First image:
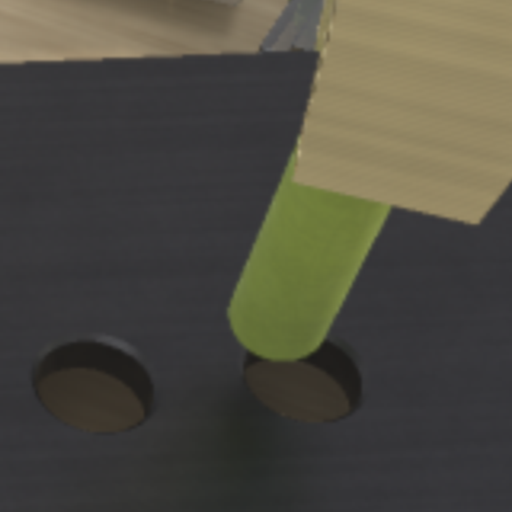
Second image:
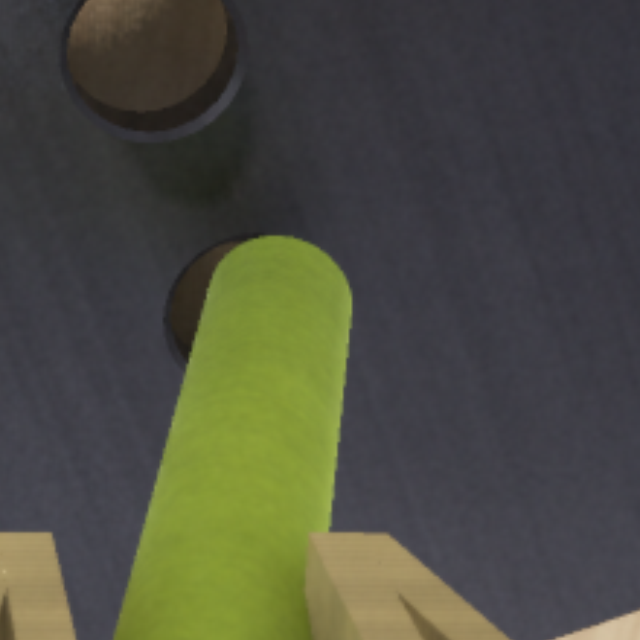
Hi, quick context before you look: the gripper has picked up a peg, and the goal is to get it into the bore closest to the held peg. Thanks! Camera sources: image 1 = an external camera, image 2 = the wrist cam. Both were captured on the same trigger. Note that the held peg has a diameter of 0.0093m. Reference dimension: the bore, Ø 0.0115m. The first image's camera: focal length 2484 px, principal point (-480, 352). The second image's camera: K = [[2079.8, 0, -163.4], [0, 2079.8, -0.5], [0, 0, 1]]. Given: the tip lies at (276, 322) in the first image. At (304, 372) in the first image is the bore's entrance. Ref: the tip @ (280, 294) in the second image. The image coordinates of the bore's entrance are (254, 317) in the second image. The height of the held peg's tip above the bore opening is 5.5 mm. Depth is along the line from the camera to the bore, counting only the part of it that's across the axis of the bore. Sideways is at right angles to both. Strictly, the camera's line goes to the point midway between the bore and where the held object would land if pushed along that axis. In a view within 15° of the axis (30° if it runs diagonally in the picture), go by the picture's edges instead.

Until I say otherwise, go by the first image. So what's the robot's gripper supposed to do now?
Tilt the peg's tail end 16° to the far side, pivoting on its tip. Move the peg 4.2 mm right. Then guide it straight in.
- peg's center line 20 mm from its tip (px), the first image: (320, 226)
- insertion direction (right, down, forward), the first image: [-0.01, 0.64, 0.77]
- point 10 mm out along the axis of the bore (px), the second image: (284, 382)
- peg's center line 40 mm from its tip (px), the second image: (221, 611)
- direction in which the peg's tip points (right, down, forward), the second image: [0.27, -0.25, 0.93]
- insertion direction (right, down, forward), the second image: [0.00, -0.27, 0.96]
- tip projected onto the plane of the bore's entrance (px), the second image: (264, 262)
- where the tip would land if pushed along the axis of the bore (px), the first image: (262, 358)
